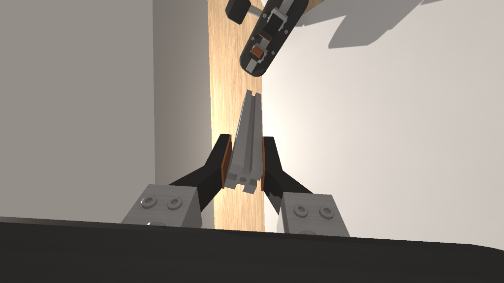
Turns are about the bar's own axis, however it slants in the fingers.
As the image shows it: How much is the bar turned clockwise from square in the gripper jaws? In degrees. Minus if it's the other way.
15
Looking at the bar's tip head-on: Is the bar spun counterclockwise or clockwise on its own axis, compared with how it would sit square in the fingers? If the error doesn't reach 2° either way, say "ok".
counterclockwise
